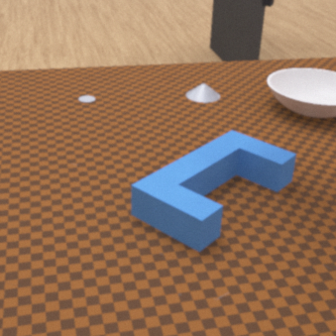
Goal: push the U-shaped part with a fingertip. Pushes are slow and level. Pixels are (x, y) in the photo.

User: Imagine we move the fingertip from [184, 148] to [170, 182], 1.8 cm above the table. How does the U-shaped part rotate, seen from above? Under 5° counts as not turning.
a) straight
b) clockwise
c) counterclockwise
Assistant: c
